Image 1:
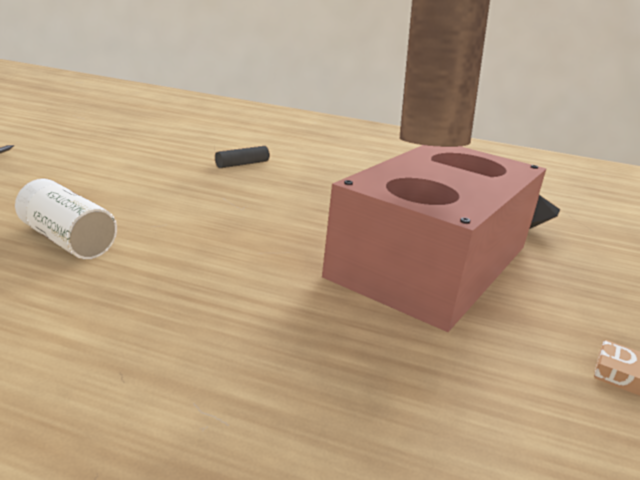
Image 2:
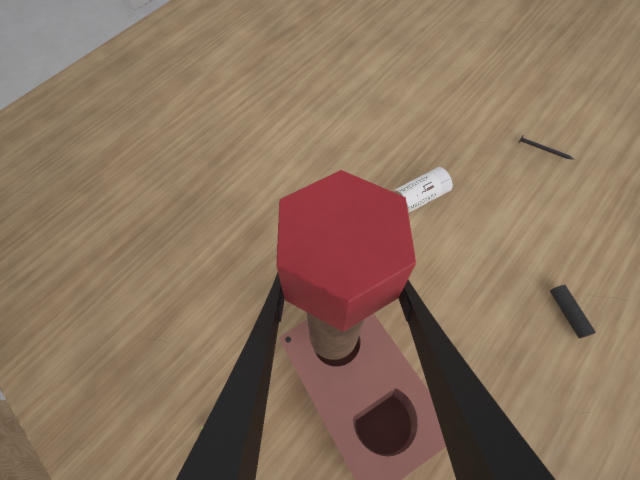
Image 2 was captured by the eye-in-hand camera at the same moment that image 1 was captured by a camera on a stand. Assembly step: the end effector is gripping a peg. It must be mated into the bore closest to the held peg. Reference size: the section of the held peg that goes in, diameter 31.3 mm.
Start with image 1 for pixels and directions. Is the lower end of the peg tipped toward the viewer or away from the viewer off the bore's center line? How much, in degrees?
toward, 5°
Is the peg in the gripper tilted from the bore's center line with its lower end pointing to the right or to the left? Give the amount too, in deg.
right, 4°
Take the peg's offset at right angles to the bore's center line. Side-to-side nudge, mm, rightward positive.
-1 mm
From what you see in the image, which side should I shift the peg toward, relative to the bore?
The left
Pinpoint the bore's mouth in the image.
x=422, y=190
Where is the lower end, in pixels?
x=434, y=140
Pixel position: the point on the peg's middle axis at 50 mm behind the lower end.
x=448, y=18
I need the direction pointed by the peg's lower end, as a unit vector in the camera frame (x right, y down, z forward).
[-0.04, 0.94, 0.35]
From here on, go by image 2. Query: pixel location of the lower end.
x=333, y=334
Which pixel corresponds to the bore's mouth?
x=336, y=341
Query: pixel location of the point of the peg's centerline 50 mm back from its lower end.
x=336, y=310
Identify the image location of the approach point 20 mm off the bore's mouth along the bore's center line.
x=333, y=334
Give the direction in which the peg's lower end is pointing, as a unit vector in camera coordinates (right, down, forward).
[0.00, 0.49, 0.87]
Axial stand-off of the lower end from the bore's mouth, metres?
0.024 m
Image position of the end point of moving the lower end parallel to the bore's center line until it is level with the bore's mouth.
x=336, y=343
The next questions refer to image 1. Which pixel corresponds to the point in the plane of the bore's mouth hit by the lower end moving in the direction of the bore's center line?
x=424, y=190
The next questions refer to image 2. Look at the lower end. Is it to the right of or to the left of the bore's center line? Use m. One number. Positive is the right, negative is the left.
0.000
